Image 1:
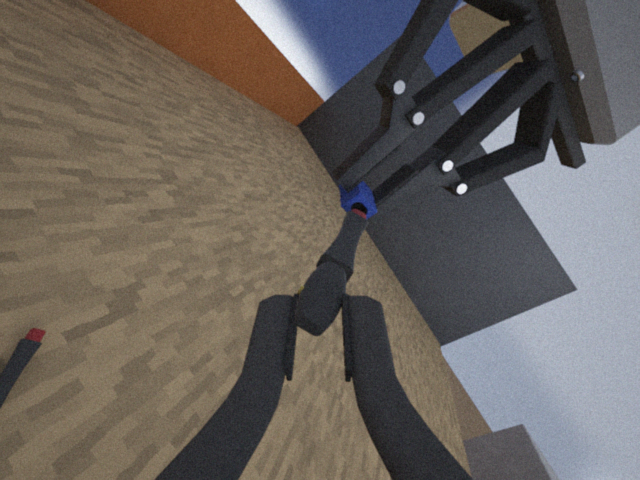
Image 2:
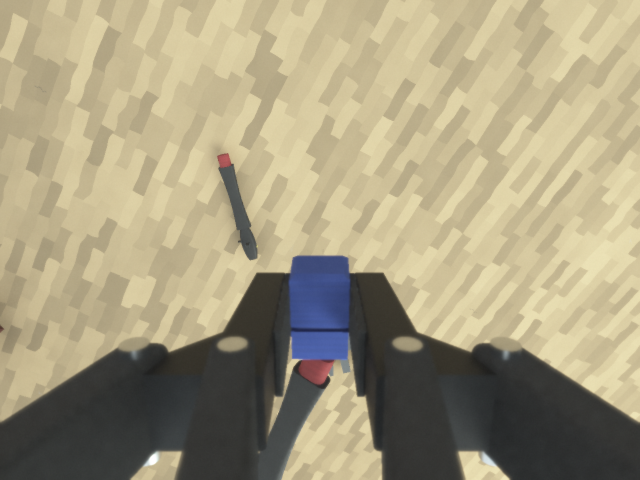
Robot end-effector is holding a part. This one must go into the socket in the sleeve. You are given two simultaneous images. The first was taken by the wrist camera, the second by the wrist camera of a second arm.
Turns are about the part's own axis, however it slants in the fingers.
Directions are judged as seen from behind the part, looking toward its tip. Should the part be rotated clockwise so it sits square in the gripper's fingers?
No

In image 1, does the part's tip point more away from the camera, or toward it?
Away

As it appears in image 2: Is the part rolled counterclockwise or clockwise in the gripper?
Counterclockwise

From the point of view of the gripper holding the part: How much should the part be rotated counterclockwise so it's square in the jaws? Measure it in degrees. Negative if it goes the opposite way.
26
